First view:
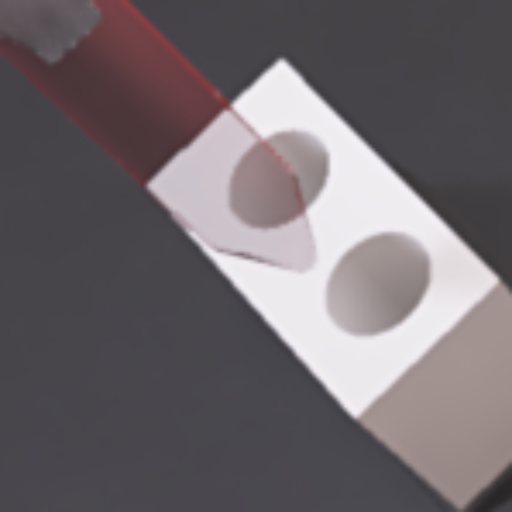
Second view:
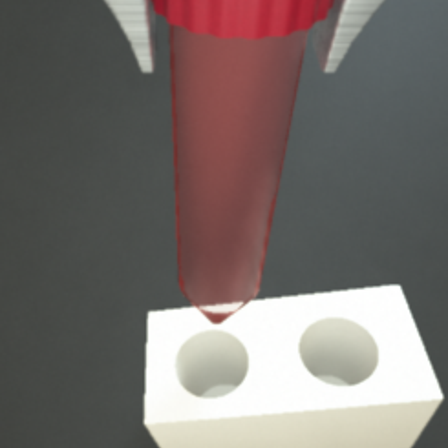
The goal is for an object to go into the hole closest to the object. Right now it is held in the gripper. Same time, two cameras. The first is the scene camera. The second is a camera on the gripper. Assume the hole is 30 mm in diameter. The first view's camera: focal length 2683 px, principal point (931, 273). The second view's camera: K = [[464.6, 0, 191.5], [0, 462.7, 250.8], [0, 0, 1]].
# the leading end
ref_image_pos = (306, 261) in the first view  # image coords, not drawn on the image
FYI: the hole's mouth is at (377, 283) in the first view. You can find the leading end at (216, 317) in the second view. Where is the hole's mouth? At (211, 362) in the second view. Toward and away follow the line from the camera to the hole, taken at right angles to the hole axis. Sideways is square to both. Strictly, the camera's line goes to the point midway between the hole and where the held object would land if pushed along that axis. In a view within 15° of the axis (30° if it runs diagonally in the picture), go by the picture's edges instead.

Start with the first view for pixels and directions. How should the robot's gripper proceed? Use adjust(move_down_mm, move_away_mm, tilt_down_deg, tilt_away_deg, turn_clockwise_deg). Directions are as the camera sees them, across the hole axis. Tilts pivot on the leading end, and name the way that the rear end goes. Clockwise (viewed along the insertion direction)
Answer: adjust(-8.3, -4.9, 0, -9, 0)
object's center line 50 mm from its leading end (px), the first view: (185, 144)
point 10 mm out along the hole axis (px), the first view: (359, 265)
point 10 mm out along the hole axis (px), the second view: (208, 350)
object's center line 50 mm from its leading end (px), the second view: (223, 225)
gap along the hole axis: 19.0 mm
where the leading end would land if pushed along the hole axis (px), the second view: (221, 341)
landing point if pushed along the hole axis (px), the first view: (343, 296)
